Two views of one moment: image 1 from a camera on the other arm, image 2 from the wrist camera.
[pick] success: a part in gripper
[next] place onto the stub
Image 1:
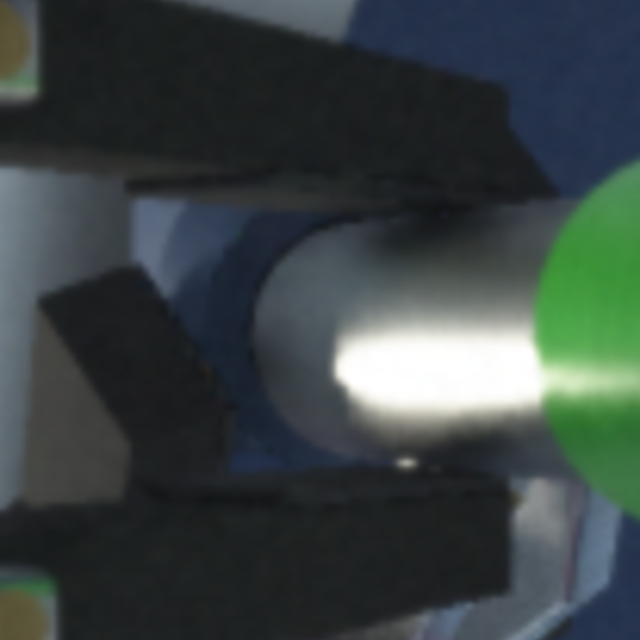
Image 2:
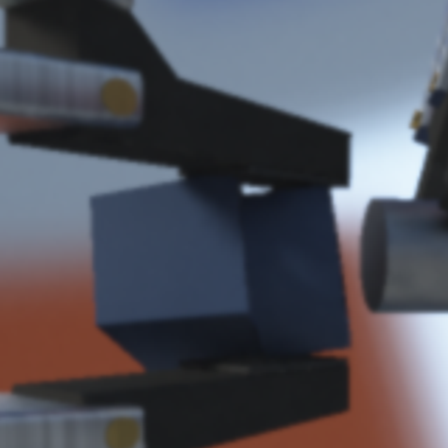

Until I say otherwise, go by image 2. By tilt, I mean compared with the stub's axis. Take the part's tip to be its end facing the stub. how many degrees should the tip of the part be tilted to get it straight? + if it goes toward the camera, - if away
-13°

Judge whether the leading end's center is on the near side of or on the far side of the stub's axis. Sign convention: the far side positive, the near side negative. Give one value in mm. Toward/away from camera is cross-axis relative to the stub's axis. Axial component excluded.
0.4

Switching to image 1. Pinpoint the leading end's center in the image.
(363, 326)

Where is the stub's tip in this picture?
(368, 340)

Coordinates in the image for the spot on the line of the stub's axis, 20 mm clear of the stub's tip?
(278, 340)

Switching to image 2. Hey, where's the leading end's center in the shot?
(341, 267)

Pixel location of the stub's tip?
(373, 255)

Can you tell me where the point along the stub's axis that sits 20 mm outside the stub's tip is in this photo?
(250, 251)

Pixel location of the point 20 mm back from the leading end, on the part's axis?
(218, 281)

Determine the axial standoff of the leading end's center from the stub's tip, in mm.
5.2

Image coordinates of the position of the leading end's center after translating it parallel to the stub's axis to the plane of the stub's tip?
(372, 268)

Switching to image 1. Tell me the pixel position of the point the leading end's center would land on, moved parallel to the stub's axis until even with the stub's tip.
(389, 326)

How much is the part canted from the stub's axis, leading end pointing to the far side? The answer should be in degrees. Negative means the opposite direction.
-3

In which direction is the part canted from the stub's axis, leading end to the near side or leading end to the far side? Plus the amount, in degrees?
3 deg to the near side
